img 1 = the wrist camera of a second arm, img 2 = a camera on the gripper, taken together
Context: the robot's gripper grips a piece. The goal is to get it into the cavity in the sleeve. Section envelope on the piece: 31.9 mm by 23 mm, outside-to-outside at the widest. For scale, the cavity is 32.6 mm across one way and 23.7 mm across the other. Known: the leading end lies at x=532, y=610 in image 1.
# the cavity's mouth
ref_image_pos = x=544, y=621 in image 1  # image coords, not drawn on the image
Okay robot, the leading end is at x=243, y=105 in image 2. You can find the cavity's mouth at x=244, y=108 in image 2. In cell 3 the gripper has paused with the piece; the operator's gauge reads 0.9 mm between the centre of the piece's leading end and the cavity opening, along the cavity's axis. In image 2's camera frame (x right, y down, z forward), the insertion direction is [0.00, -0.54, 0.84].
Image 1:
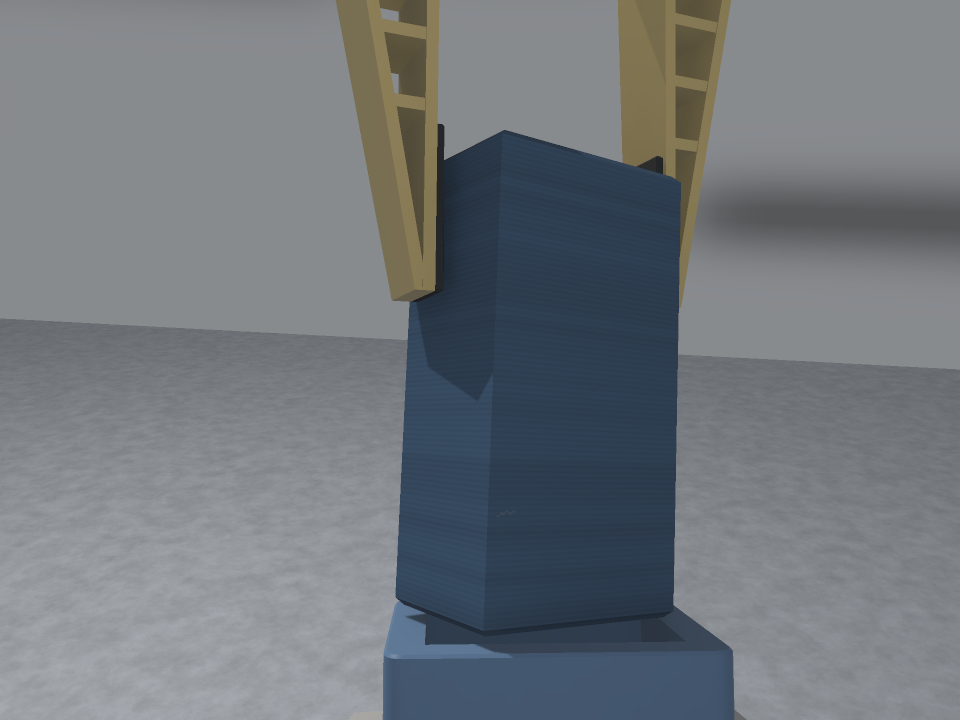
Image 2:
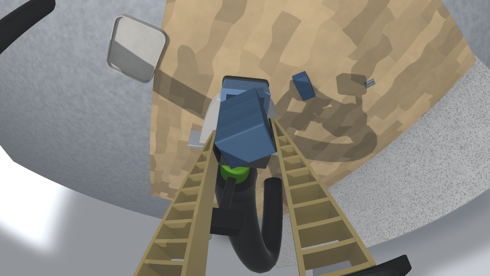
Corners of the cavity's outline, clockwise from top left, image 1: x=426, y=604, x=640, y=602, x=686, y=641, x=424, y=644
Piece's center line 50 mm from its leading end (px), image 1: x=544, y=262
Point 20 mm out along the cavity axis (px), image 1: x=543, y=475
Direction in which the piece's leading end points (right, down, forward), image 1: [-0.04, 0.99, -0.09]
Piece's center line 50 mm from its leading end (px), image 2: x=245, y=136
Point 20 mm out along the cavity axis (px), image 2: x=244, y=119
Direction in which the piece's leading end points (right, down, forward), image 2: [-0.04, -0.54, 0.84]
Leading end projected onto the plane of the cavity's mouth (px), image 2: x=243, y=105
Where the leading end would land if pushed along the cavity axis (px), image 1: x=532, y=617

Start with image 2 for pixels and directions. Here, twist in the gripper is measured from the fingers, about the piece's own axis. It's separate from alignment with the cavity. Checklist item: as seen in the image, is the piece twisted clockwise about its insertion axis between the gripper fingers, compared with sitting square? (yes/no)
No

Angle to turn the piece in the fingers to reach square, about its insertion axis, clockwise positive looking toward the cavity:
+10°

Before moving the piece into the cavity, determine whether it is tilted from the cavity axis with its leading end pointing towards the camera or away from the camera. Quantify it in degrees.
0 deg

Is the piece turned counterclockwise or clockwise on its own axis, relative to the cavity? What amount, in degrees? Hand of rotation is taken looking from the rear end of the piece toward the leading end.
Counterclockwise, 30 deg

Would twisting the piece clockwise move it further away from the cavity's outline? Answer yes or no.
No

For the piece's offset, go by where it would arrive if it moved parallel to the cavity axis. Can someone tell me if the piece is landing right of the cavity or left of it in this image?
It's landing left of it.

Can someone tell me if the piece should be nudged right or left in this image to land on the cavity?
It should be nudged right.

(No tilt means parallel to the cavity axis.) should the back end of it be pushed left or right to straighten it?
left

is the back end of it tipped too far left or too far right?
right

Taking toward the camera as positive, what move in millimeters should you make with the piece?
-2.9 mm

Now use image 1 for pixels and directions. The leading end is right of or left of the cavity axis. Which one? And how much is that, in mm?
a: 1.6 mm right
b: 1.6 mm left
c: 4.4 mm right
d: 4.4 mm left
b

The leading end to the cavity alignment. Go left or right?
Right
